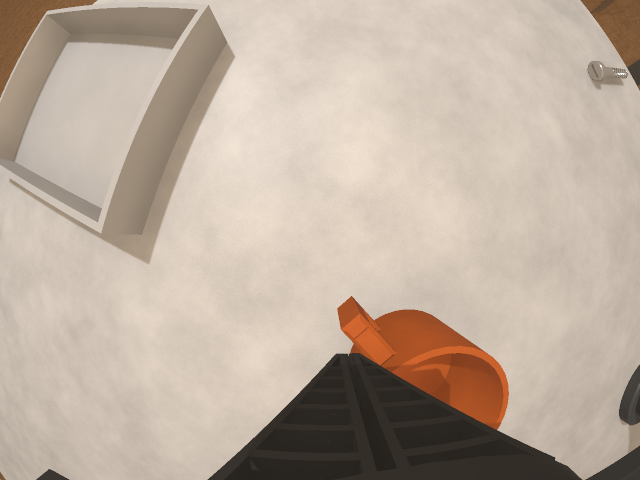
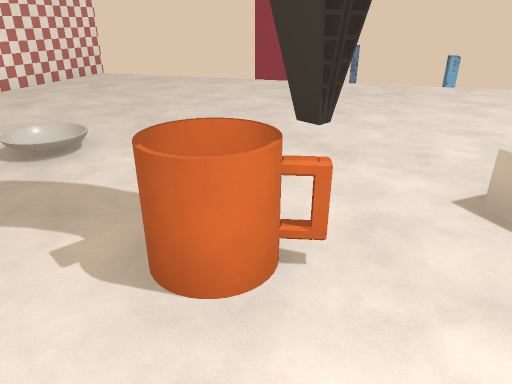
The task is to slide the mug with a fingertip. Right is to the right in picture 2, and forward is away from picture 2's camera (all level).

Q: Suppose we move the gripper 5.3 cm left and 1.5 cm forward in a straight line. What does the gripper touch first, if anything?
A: Nothing
